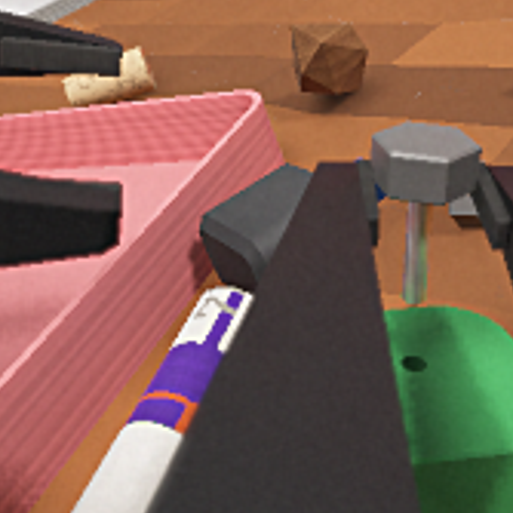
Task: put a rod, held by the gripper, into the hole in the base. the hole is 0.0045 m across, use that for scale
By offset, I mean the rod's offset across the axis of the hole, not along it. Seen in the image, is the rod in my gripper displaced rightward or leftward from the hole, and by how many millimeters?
Leftward, 1.1 mm

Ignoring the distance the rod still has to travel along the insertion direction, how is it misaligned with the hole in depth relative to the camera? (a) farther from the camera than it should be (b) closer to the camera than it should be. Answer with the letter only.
a
